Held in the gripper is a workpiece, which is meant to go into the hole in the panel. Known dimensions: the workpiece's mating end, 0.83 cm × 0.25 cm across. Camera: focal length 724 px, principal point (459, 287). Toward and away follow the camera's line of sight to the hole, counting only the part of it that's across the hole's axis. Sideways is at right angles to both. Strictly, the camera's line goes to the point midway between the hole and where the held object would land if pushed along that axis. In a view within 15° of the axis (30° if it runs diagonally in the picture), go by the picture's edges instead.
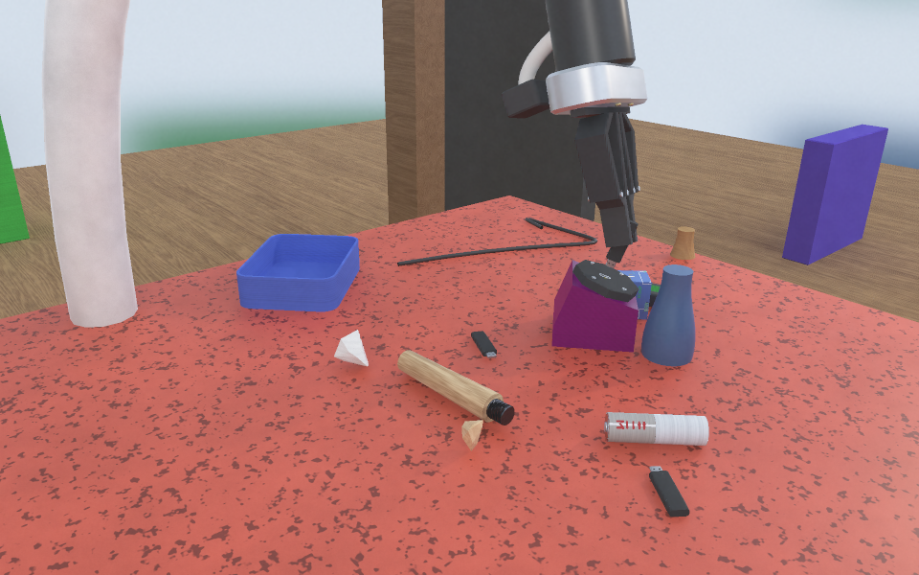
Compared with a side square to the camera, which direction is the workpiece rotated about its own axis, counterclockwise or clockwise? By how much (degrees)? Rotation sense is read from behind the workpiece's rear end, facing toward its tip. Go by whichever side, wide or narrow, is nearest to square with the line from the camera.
Hard to tell from this view: probably between 4° clockwise and 46° counterclockwise. I'd look again from closer, or from another side.
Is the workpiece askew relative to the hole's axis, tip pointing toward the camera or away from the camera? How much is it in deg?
0°
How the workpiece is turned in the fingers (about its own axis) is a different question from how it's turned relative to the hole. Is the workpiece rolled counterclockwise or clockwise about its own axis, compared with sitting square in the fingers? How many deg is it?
Hard to tell from this view: somewhere between 1° counterclockwise and 51° counterclockwise. A closer look or another angle would help.
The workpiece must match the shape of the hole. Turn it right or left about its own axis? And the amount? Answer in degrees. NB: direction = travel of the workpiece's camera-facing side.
Can't tell exactly from this view: somewhere between 34° left and 16° right. A closer look or another angle would help.
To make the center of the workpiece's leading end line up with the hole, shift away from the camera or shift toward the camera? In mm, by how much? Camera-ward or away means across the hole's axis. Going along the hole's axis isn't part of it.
Hard to tell from this view: probably between 1.0 mm away and 13.0 mm away. A closer look or another angle would help.
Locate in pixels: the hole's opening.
(604, 276)
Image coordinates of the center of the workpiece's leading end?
(609, 266)
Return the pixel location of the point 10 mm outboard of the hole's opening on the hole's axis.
(609, 266)
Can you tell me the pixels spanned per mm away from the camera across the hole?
0.4
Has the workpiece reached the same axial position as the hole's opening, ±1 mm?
no
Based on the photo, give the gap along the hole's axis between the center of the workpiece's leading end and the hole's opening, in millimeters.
10.7 mm
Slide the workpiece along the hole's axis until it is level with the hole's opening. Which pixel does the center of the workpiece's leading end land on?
(604, 276)
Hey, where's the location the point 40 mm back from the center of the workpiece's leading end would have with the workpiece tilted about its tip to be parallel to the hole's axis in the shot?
(628, 227)
